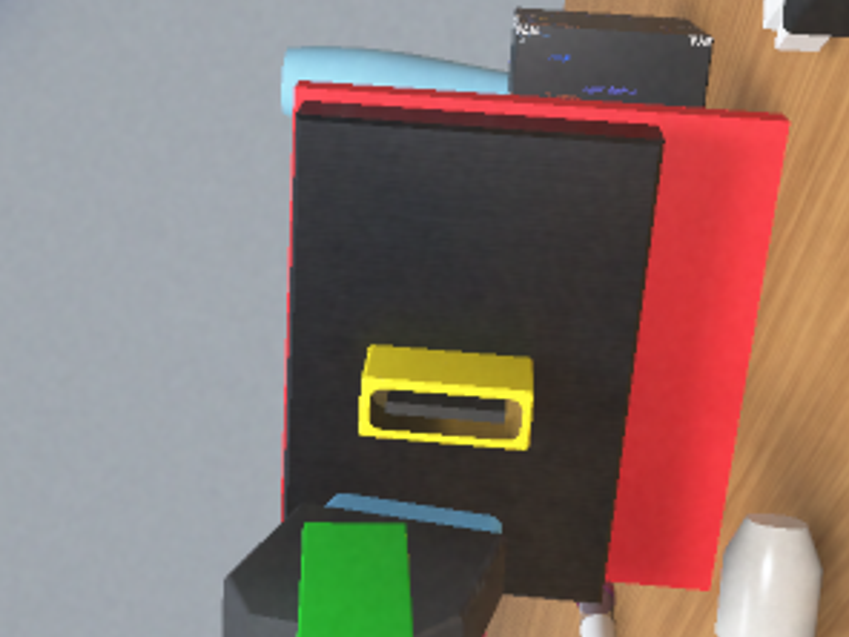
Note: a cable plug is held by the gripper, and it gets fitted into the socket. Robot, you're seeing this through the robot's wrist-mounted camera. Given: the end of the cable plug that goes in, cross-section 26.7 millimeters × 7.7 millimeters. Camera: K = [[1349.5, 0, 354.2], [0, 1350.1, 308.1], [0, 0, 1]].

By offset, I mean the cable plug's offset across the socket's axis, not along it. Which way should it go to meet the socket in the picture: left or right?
Right

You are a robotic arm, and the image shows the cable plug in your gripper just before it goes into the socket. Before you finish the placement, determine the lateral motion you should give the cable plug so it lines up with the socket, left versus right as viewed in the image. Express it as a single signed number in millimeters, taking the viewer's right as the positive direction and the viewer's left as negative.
+3.0 mm

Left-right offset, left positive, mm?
3.0 mm

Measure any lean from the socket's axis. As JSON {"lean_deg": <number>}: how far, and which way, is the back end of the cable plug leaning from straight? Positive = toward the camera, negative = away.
{"lean_deg": 9}

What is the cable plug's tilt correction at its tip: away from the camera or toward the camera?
The tip needs 9° toward the camera.

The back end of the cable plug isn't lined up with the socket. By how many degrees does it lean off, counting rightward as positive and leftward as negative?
-12°
